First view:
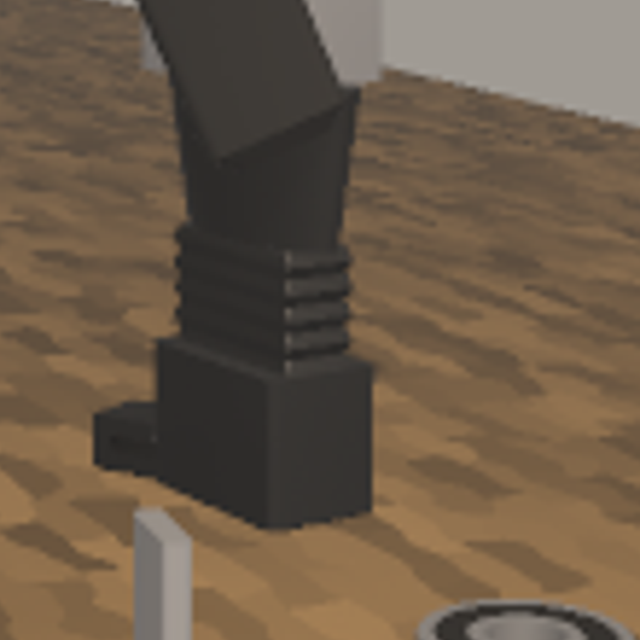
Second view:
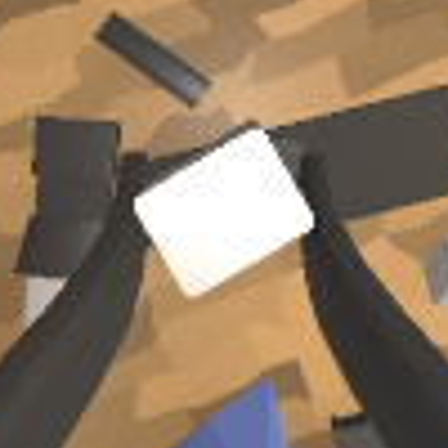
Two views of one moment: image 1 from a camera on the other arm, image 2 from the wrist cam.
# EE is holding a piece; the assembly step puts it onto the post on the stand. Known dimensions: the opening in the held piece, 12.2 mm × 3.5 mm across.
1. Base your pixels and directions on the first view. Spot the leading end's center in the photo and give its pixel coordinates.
x=262, y=498
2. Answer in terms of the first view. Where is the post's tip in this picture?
x=162, y=526
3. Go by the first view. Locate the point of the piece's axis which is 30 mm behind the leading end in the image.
x=261, y=204
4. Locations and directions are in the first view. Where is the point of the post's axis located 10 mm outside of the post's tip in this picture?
x=162, y=428
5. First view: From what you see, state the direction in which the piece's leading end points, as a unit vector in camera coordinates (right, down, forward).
[-0.02, 0.92, 0.40]
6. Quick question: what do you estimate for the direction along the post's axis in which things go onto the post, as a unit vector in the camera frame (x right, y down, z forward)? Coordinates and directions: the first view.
[-0.05, 0.92, 0.39]
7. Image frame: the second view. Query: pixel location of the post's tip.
x=254, y=224
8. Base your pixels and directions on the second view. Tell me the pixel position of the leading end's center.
x=223, y=172
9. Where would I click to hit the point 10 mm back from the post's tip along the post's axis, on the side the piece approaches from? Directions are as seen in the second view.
x=255, y=230
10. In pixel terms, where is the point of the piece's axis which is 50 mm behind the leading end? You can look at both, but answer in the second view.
x=224, y=200
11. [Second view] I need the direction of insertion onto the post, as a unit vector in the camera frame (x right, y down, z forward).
[0.01, 0.03, 1.00]
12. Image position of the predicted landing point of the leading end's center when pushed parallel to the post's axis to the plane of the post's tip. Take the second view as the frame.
x=223, y=172
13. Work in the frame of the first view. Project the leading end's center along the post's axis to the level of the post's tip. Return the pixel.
x=262, y=508
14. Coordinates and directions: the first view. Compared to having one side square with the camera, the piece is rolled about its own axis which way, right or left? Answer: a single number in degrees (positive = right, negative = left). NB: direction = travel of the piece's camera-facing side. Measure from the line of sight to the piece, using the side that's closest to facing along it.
34.7
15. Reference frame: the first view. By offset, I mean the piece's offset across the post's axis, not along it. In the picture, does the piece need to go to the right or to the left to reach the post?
It needs to go to the left.
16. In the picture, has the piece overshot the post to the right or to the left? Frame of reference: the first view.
It has overshot to the right.
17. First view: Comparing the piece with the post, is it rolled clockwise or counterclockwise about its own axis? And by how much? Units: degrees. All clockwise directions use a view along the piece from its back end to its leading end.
counterclockwise, 16.1°
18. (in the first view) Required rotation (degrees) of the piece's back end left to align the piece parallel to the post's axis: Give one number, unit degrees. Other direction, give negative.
-1.4
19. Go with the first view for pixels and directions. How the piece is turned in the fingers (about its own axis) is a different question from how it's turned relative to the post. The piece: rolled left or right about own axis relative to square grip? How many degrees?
right, 30.6°
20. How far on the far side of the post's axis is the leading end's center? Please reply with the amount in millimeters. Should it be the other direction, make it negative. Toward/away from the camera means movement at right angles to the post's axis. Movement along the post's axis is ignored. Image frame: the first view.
6.8
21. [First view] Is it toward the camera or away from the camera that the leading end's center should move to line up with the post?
toward
